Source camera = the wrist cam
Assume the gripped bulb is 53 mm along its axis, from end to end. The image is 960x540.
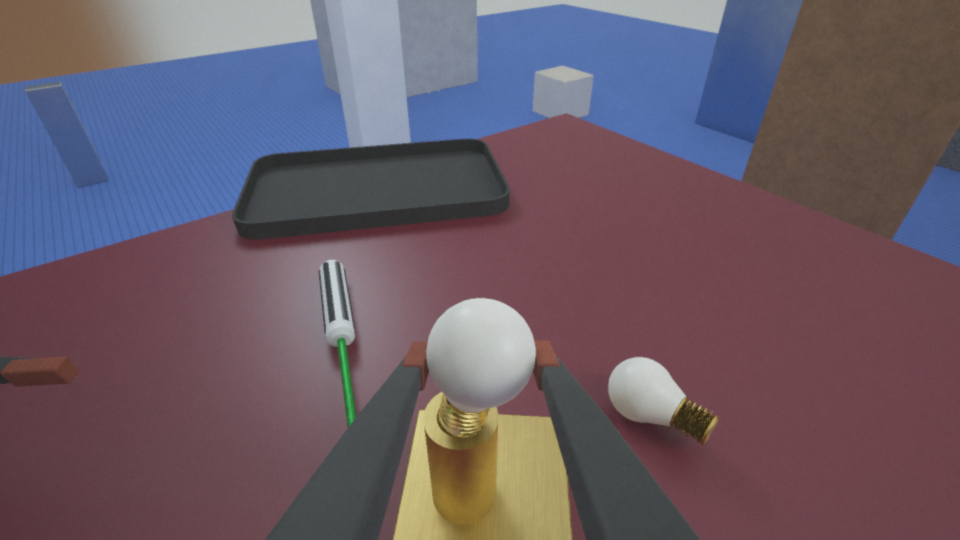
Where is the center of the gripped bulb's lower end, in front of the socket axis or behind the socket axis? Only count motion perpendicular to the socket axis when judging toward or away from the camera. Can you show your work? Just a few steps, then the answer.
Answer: Lower end at (461, 416), socket at (460, 416)
Gap along the axis ≈ 3.5 mm
Pushed straight in, it lands at (462, 422)
Its miss has a component of 5.9 px toward the viewer
Scale that way ≈ 2.35 px/mm
Offset = 5.9 / 2.35 = 2.5 mm
Answer: In front
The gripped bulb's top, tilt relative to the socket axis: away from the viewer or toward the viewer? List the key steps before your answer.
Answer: If it were straight, the gripped bulb would be seen about 37° from end-on
It's seen about 31° from end-on
Its top leans 37 - 31 = 6° toward the viewer, so its lower end points away from the viewer
Answer: Toward
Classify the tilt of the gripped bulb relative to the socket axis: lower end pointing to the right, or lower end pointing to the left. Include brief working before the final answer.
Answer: Lower end at (461, 416)
50 mm back along its center line: (489, 324)
If it were straight, that would be at (457, 309)
The difference has a component of 30.9 px to the right
At about 3.48 px/mm, that's 30.9 / 3.48 = 8.9 mm
Its top leans asin(8.9 / 50) = 10° that way, so its lower end points to the left
Answer: Left
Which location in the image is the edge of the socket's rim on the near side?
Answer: (461, 437)
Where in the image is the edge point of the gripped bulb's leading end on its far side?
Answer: (461, 397)
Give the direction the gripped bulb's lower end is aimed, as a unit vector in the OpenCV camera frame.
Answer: [-0.18, 0.72, 0.67]
